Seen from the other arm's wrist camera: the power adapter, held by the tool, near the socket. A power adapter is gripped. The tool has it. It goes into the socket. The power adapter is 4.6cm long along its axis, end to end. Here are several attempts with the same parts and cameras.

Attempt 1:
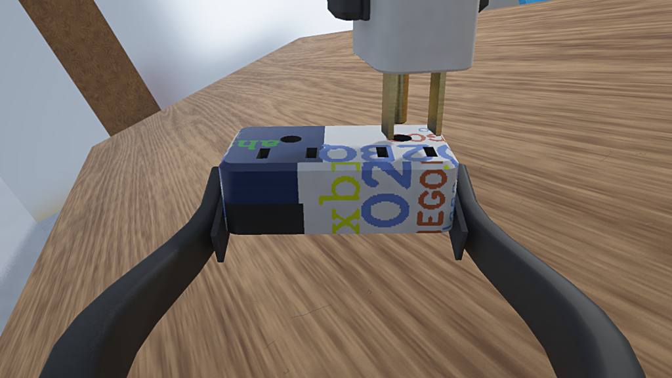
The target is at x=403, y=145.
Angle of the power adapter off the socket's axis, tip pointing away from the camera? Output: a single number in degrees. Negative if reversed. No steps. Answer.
0.0
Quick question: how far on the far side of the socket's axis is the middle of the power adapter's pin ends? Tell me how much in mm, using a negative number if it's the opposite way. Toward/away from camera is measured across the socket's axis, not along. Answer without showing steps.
0

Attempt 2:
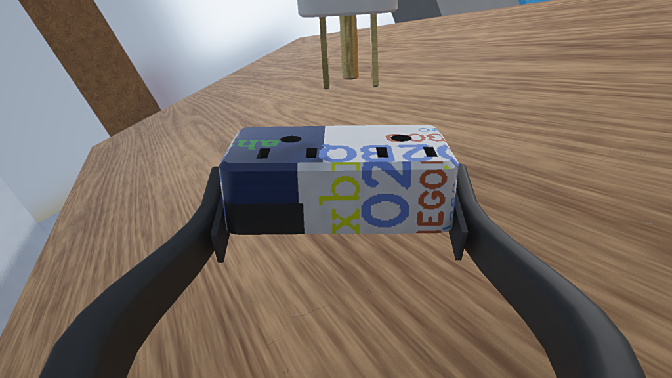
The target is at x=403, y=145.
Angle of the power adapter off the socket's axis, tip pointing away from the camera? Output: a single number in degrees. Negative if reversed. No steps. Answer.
-2.3
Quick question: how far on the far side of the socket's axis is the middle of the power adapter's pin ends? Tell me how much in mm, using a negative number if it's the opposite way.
6

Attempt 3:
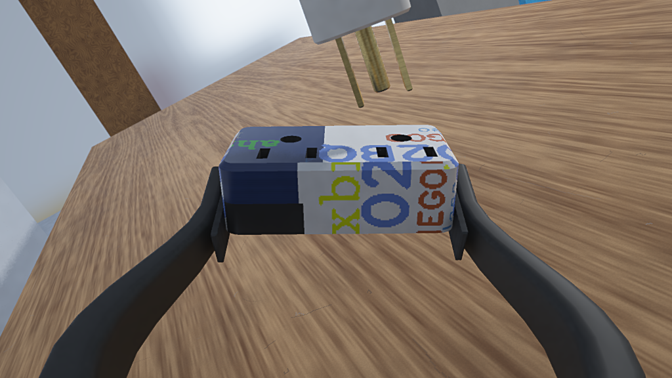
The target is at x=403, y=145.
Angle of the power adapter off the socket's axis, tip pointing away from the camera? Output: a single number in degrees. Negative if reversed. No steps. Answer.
-2.9
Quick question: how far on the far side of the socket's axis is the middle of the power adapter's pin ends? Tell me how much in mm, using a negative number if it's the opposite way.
1

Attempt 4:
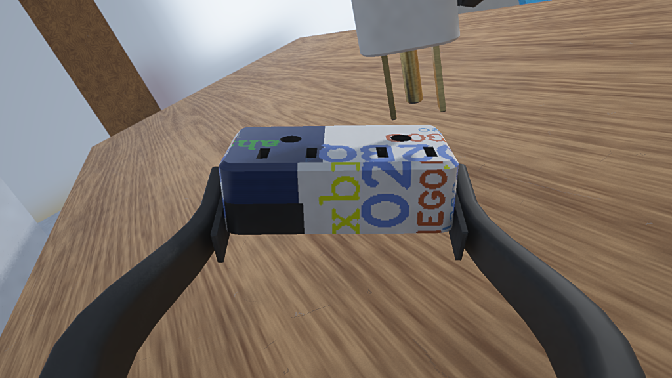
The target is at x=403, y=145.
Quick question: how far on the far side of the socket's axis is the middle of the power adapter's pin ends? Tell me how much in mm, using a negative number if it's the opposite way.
5

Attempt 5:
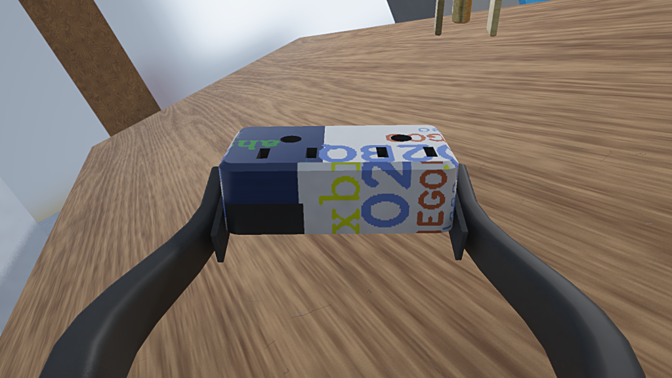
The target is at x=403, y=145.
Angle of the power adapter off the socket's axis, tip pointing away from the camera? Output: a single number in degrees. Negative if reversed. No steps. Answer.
6.7
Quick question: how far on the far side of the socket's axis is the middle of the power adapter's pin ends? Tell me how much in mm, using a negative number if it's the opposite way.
4

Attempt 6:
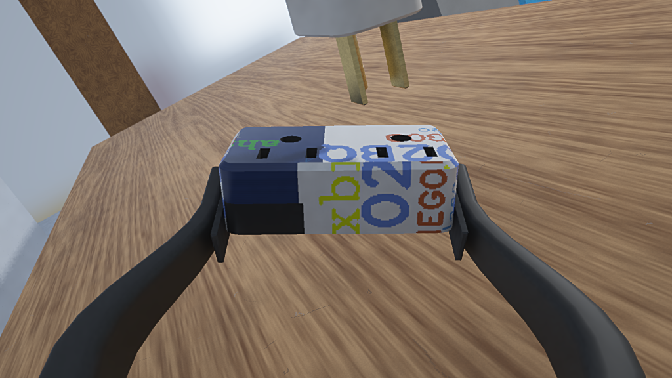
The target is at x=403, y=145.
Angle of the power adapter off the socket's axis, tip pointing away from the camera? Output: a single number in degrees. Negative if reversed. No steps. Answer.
1.6
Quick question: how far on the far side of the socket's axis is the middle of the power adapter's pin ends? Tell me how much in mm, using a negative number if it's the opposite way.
2

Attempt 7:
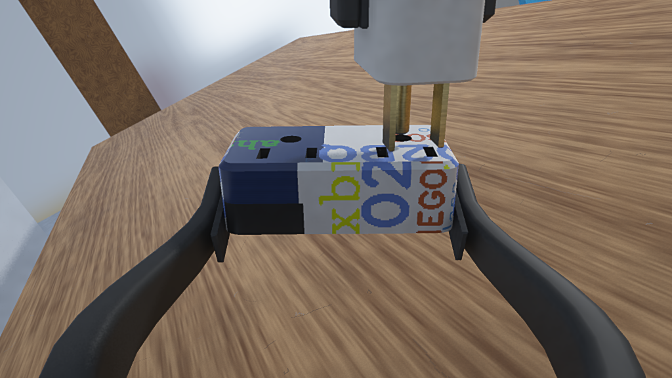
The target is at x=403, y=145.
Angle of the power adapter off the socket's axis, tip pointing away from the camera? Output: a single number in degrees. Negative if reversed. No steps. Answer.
0.0
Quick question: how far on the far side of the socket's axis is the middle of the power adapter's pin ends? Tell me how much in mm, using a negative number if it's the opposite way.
-5
